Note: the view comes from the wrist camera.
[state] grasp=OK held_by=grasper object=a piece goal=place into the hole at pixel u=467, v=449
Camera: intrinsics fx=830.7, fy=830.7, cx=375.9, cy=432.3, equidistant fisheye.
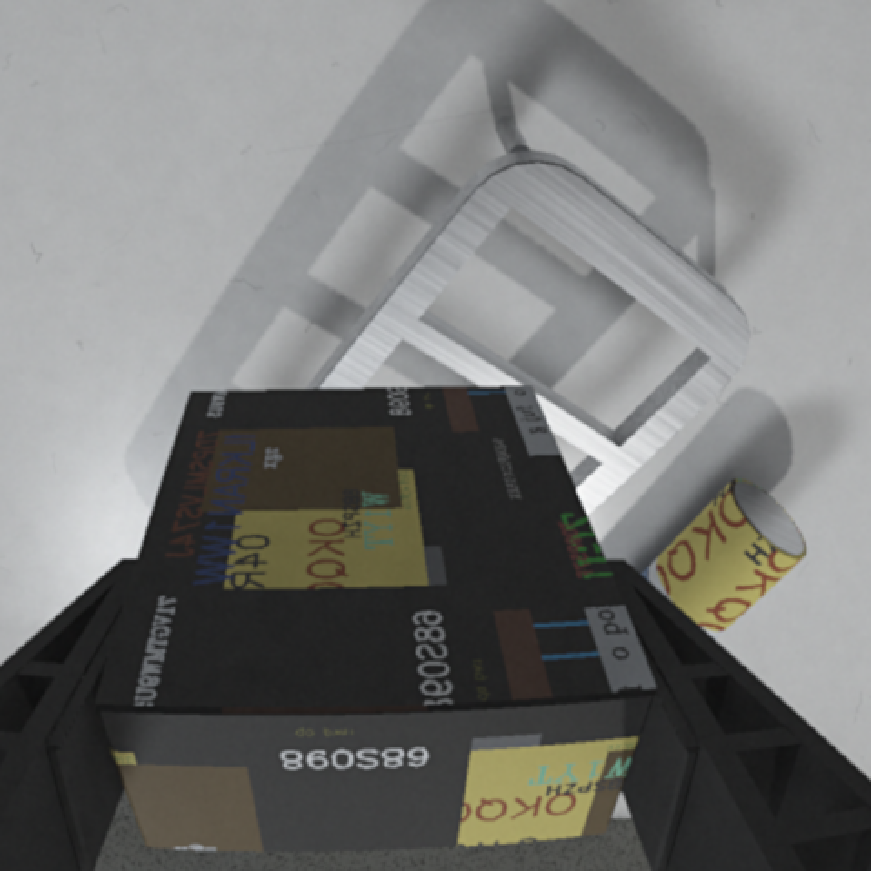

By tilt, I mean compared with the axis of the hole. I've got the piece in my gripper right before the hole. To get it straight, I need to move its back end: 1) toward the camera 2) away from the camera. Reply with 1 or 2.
2
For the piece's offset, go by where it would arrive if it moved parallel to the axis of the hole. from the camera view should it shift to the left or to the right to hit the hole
to the right
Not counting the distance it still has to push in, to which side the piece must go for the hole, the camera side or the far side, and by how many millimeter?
To the far side, 35.1 mm.
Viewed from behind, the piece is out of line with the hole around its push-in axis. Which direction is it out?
Counterclockwise
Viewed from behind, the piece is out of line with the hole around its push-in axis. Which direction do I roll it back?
Clockwise
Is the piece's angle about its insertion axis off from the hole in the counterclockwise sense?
Yes.
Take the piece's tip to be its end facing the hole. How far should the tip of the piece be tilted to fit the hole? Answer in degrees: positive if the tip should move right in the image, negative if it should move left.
+3°
